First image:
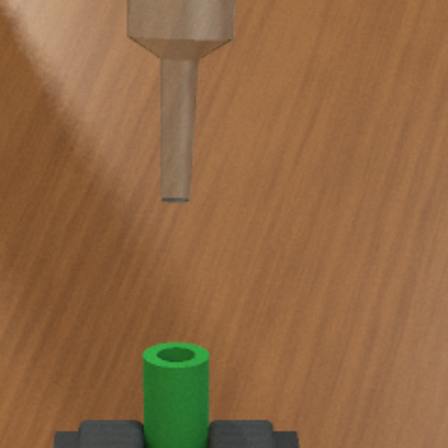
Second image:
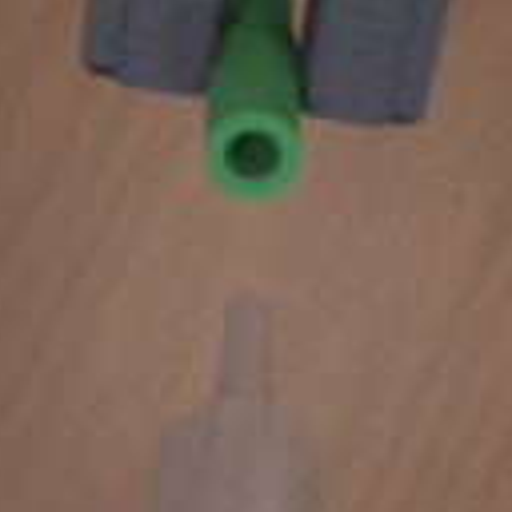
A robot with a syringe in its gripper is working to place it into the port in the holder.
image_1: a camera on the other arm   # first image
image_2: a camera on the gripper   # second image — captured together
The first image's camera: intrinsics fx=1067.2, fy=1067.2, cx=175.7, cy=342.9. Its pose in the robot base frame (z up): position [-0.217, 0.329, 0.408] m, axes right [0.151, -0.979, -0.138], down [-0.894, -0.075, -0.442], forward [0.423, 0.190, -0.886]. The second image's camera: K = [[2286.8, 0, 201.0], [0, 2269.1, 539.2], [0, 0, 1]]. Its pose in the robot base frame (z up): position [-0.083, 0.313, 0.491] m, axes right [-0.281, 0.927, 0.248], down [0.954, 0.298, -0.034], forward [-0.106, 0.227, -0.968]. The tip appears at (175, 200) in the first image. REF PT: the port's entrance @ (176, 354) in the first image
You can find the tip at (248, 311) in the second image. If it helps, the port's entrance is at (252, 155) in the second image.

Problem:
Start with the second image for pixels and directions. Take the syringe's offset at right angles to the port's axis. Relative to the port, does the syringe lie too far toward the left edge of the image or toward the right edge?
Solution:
It lies too far toward the left edge.
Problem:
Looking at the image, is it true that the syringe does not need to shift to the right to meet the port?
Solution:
No
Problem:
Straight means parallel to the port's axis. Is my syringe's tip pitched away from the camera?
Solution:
No.
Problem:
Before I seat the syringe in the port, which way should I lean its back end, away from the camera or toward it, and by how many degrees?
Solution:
Toward the camera, by 4 degrees.
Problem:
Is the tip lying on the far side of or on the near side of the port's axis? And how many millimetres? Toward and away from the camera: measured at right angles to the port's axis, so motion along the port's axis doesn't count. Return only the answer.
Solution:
5 mm to the far side
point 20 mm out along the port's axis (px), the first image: (176, 230)
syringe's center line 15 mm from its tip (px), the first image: (178, 98)
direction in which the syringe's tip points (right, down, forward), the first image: [-0.03, 0.96, 0.29]
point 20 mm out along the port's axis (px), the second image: (255, 253)
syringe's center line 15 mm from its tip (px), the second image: (242, 406)
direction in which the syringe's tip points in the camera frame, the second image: [0.05, -0.67, 0.74]
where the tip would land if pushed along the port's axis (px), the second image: (246, 194)
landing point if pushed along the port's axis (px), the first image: (175, 343)
